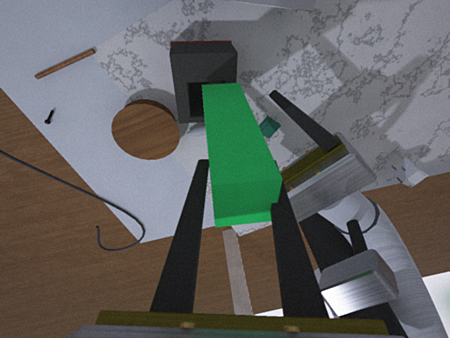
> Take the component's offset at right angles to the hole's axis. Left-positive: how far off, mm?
-13.4 mm
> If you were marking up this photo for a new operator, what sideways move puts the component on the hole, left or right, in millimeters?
Left, 13.4 mm
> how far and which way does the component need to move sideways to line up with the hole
13.4 mm left
